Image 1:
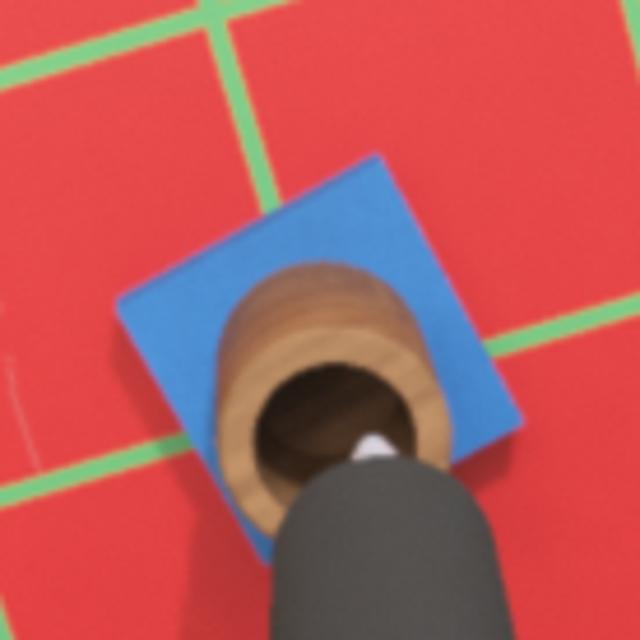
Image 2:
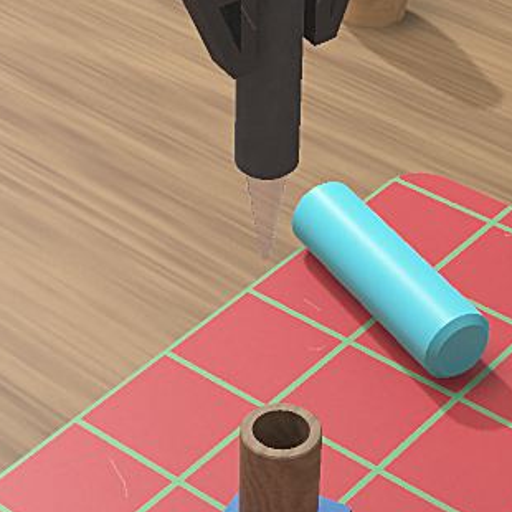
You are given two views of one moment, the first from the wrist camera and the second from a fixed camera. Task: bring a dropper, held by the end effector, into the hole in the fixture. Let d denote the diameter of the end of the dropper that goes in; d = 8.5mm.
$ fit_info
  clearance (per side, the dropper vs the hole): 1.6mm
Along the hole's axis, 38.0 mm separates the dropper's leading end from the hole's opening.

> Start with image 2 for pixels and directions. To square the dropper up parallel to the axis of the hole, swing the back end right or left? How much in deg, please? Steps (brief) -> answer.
Tip at (264, 257)
50 mm back along its center line: (269, 35)
If it were straight, that would be at (270, 29)
The difference has a component of 0.6 px left
At about 5.78 px/mm, that's 0.6 / 5.78 = 0.1 mm
Its back end leans asin(0.1 / 50) = 0° that way
Answer: 0°
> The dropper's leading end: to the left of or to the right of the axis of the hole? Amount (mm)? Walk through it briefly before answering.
Tip at (264, 257), hole at (281, 429)
Gap along the axis ≈ 38.0 mm
Pushed straight in, it lands at (261, 404)
Its miss has a component of 20.7 px left
Scale that way ≈ 4.93 px/mm
Offset = 20.7 / 4.93 = 4.2 mm
Answer: left, 4.2 mm
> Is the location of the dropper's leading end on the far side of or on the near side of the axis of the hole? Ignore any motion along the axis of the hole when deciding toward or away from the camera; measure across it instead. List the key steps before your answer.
Image 2: tip at (264, 257), hole at (281, 429)
Image 1: tip at (373, 450), hole at (335, 444)
Let g be the gap along the axis, d the offset away from image 2's camera, and s the offset to the right in image 2
s ≈ -4.2 mm
In image 2 it looks 32.7 mm out along the axis: 0.73 g + 0.68 d + 0.01 s = 32.7
In image 1 it looks 0.7 mm out along the axis: 0.22 g - 0.69 d + 0.69 s = 0.7
Solving: g = 38.3 mm, d = 7.0 mm
Answer: far side
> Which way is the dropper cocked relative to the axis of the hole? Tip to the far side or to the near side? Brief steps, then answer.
If it were straight, the dropper would be seen about 52° from end-on
It's seen about 50° from end-on
Its back end leans 52 - 50 = 2° to the near side, so its tip points to the far side
Answer: far side
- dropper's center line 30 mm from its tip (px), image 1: (388, 603)
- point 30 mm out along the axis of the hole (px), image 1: (353, 553)
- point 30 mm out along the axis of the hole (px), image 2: (285, 314)
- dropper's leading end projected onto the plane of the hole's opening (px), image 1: (346, 327)
